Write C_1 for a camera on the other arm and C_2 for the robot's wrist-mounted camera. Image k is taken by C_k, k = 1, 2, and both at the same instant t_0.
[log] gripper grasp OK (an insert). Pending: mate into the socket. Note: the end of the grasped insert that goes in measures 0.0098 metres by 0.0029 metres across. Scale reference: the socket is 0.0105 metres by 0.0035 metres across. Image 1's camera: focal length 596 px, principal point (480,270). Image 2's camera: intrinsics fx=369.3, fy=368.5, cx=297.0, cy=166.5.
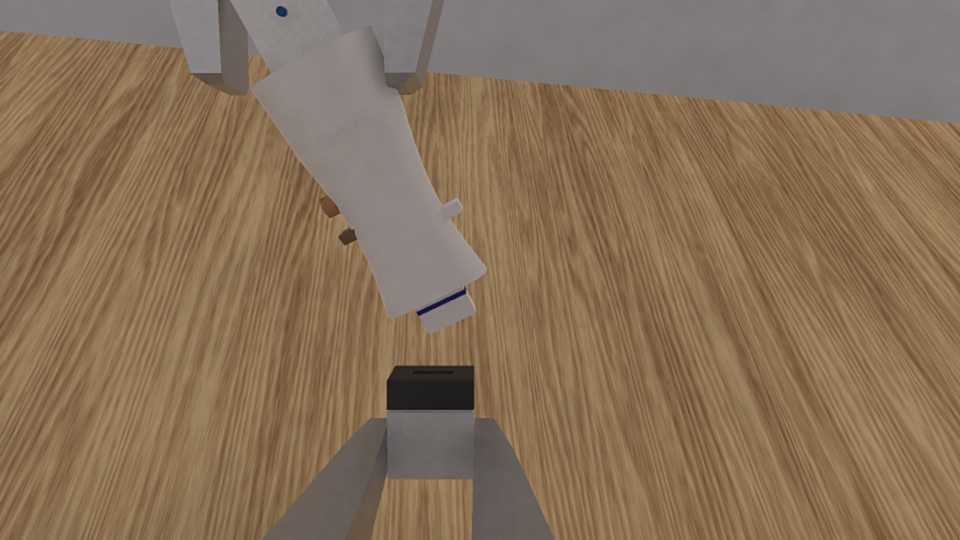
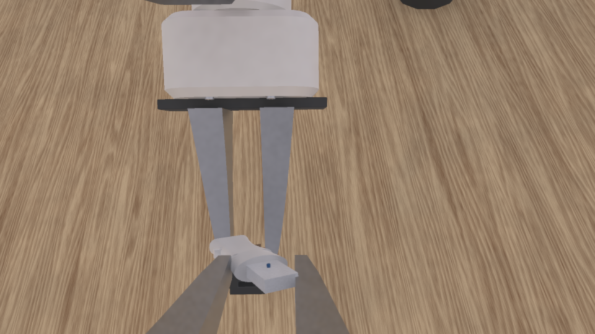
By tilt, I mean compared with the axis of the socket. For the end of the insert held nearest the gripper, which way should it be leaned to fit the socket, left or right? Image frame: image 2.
left

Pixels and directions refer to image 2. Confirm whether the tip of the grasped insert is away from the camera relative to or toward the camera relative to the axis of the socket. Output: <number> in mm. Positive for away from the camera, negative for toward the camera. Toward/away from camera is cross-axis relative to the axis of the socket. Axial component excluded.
-33.0

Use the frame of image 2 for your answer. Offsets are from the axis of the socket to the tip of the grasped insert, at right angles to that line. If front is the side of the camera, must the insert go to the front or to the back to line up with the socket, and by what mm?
To the back, 33.0 mm.

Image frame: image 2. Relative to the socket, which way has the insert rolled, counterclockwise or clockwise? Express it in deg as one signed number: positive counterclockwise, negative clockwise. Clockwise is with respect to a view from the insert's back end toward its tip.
-1

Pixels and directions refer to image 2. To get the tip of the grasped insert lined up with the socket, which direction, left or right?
Right

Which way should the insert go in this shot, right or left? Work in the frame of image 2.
It should go right.

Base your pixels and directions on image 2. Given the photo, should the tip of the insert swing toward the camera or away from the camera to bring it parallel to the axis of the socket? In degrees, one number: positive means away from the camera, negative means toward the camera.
-19
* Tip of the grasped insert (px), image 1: (452,321)
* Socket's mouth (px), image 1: (432,372)
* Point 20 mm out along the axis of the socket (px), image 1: (431,293)
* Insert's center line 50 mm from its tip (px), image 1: (315,67)
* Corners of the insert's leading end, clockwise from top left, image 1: (431,328), (475,308), (475,313), (430,334)
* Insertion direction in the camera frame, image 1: [0.00, 1.00, 0.09]
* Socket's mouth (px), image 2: (246,284)
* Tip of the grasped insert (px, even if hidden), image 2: (225,242)
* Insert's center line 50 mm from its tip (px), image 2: (260,267)
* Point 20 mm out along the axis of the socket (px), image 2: (242,304)
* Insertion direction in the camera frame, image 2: [-0.01, -0.24, 0.97]
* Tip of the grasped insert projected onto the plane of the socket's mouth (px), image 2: (231,227)
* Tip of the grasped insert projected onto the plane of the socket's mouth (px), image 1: (453,423)

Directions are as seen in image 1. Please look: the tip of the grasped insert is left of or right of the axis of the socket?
Right

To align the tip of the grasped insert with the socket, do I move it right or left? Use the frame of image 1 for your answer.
Left
